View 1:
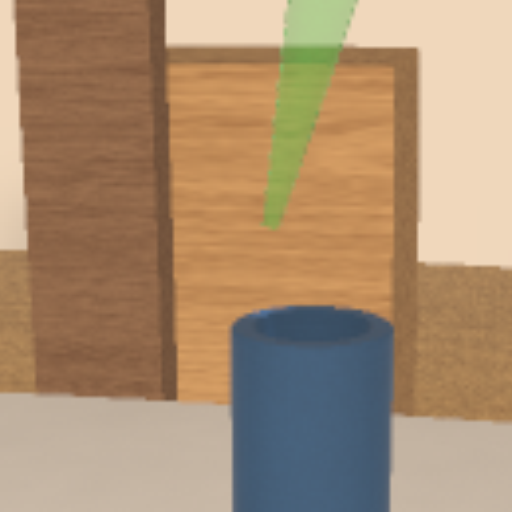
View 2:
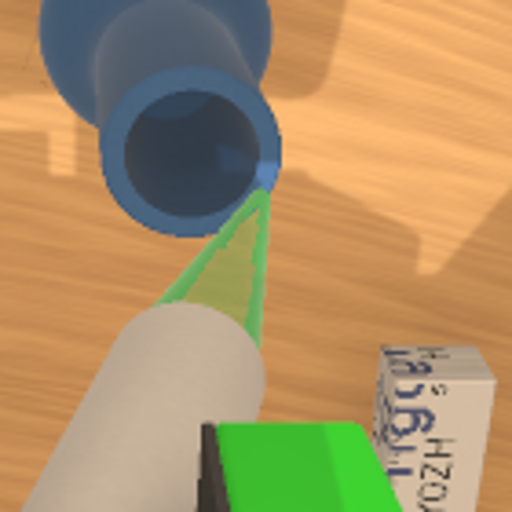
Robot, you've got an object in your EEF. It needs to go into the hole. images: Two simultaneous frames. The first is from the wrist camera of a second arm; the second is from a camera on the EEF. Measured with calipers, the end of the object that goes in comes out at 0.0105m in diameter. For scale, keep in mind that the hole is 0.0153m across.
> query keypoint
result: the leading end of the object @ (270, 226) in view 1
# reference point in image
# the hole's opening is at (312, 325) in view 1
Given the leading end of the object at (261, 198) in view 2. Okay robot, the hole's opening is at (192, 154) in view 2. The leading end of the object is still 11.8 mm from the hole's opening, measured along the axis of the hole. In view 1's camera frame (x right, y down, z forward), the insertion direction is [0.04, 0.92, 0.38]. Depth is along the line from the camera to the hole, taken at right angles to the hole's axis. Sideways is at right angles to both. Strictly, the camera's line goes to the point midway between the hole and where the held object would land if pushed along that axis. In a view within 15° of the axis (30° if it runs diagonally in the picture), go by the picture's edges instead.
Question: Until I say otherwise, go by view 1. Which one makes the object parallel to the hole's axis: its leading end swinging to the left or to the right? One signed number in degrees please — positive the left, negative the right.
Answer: -13
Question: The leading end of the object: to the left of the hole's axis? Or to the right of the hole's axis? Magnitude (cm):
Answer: left, 0.5 cm
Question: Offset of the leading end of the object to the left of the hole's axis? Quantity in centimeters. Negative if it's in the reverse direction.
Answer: 0.5
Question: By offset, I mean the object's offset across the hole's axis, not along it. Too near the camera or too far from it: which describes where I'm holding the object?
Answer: Too far from it.
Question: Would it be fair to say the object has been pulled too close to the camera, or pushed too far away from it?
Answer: pushed
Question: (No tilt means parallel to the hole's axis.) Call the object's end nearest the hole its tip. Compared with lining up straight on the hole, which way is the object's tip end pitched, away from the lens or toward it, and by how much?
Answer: Away from the lens, 8°
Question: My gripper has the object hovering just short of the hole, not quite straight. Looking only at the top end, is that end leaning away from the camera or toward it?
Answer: Toward the camera.
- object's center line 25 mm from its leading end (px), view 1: (314, 34)
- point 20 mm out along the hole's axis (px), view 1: (311, 165)
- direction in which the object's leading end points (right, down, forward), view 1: [-0.17, 0.84, 0.52]
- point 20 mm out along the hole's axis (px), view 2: (209, 216)
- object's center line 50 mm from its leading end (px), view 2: (165, 425)
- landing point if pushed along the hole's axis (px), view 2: (247, 163)
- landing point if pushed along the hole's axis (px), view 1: (271, 317)
